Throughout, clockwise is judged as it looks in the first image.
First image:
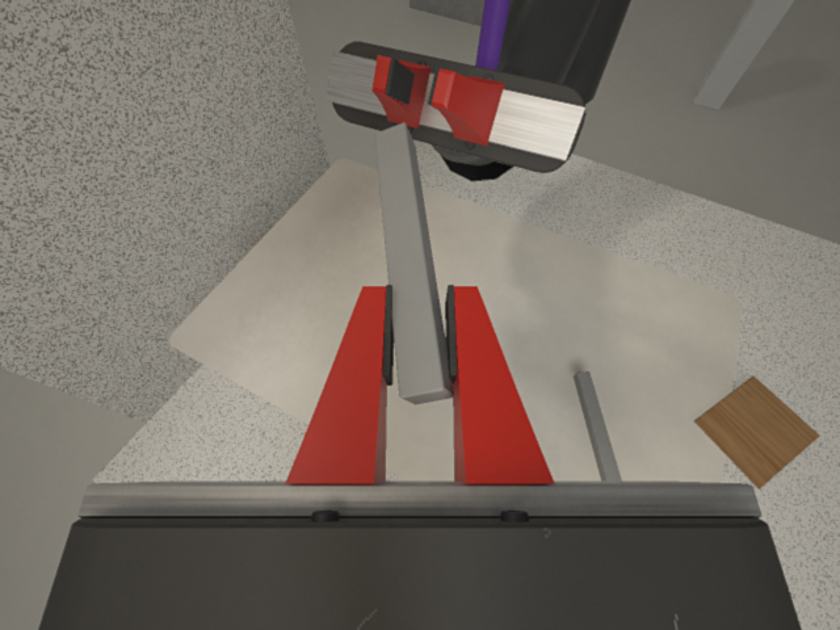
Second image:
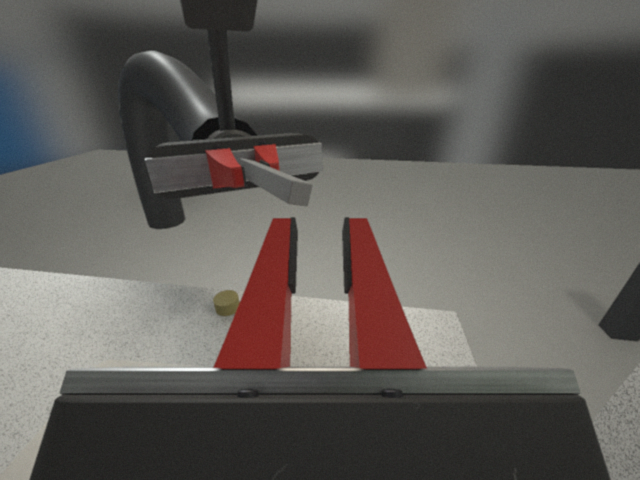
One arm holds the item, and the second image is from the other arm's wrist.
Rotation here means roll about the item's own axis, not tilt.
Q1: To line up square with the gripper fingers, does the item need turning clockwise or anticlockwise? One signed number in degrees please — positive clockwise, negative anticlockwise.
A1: 18
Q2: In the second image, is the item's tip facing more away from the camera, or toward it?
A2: Toward
